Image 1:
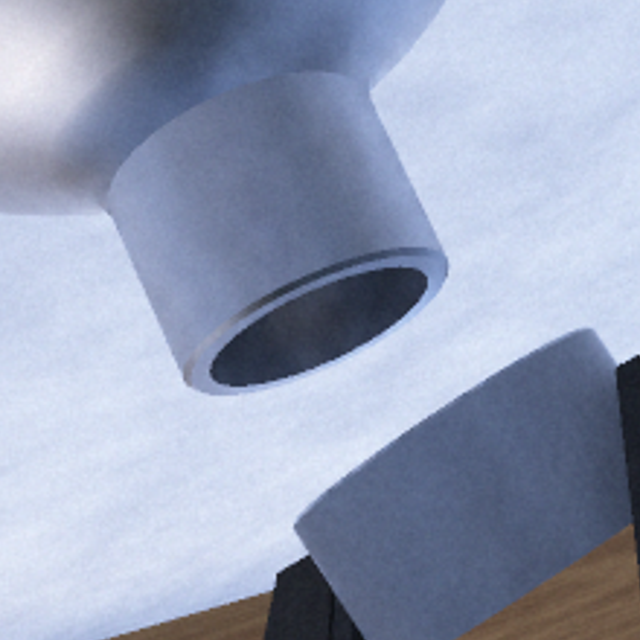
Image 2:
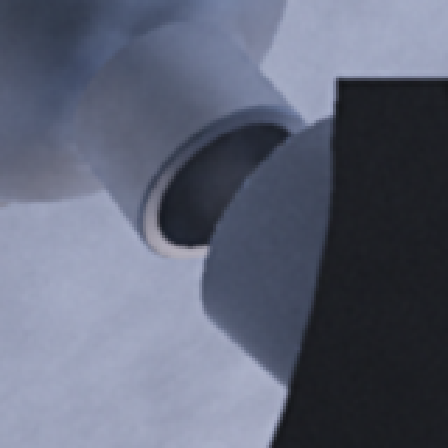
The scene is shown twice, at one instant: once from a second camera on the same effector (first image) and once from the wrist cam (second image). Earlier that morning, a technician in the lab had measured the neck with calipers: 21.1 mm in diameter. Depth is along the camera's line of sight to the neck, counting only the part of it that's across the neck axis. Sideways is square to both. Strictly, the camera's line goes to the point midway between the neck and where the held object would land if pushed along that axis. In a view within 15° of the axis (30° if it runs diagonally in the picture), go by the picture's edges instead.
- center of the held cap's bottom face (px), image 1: (441, 427)
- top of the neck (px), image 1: (320, 329)
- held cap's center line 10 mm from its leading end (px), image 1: (520, 546)
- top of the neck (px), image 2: (229, 188)
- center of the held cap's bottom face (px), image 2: (297, 223)
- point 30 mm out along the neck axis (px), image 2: (402, 404)
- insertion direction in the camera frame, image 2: [-0.55, -0.69, 0.47]
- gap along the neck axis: 10.8 mm
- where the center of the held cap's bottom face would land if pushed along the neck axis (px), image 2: (237, 151)
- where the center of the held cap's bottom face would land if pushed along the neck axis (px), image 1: (377, 293)
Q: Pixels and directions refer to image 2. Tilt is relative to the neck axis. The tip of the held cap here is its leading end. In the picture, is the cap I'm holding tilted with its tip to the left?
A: Yes
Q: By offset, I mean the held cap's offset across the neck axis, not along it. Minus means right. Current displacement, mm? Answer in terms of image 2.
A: -3.0 mm
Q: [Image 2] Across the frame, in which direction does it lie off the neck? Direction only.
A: right
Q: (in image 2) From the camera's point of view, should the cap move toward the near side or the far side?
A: Toward the far side.
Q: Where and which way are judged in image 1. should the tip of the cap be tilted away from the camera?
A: yes
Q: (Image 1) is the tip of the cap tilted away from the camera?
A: no
